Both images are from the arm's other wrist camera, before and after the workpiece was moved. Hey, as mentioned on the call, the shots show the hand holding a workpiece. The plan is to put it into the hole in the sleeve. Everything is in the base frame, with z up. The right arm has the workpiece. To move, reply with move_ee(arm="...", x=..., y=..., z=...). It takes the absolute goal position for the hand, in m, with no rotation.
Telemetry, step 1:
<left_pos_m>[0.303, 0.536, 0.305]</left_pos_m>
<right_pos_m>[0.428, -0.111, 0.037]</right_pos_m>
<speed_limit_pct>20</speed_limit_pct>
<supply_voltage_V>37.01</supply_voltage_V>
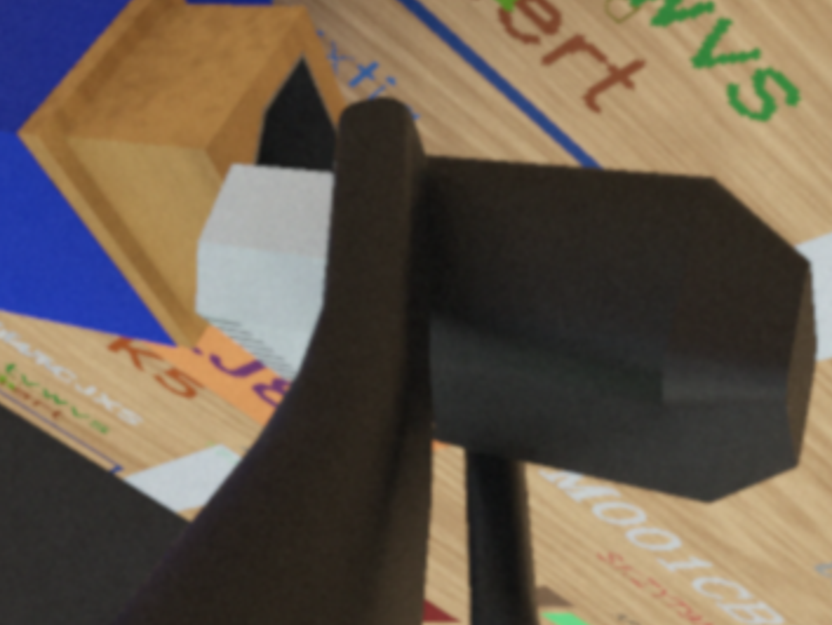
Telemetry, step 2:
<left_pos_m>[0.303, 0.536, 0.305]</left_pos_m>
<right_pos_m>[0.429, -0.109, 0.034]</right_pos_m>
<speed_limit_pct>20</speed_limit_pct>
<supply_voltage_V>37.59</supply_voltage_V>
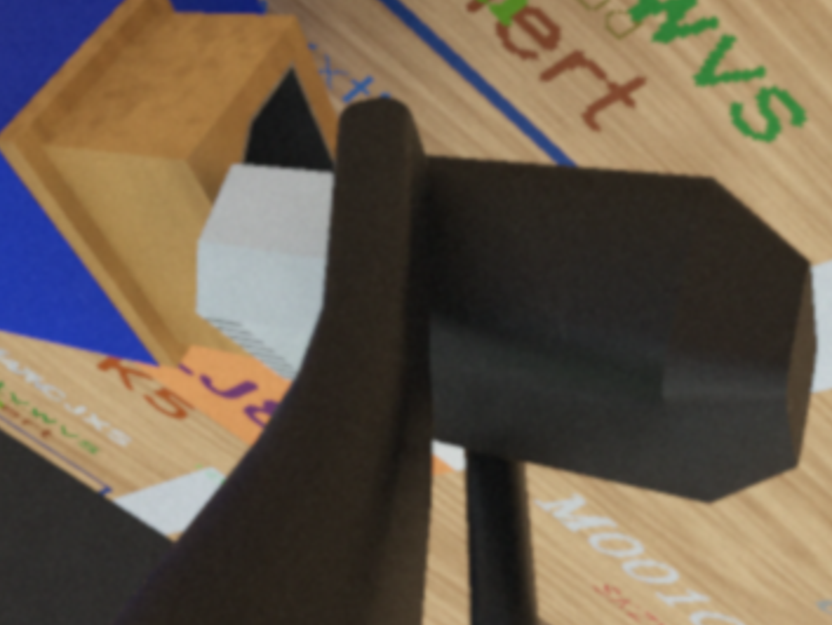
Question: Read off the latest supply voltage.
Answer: 37.59 V
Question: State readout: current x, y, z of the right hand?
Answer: [0.429, -0.109, 0.034]
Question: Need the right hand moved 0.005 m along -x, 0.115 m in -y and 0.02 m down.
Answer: move_ee(arm="right", x=0.424, y=-0.224, z=0.014)
